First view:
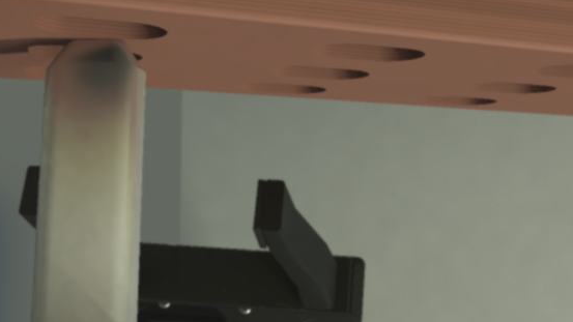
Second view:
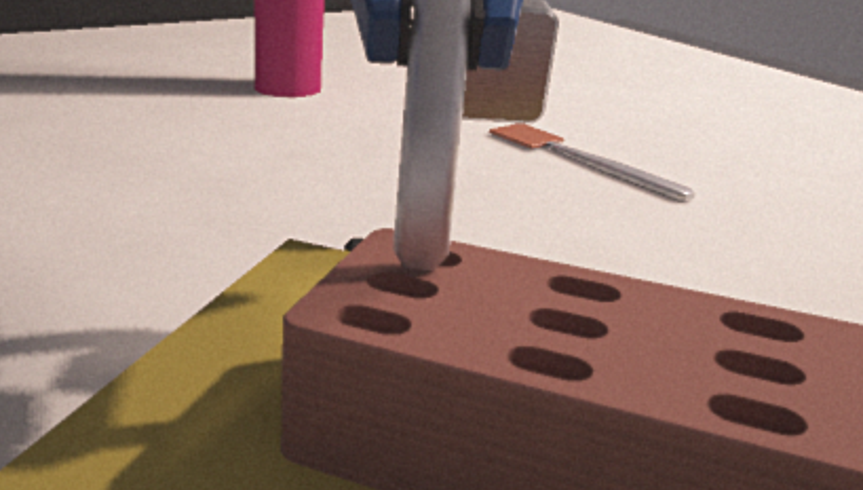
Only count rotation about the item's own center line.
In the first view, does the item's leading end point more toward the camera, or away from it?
away

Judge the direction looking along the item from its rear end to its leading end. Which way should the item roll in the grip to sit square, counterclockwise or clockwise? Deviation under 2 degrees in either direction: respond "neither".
neither

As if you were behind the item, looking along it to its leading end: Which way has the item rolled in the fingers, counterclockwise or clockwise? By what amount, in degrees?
0 degrees
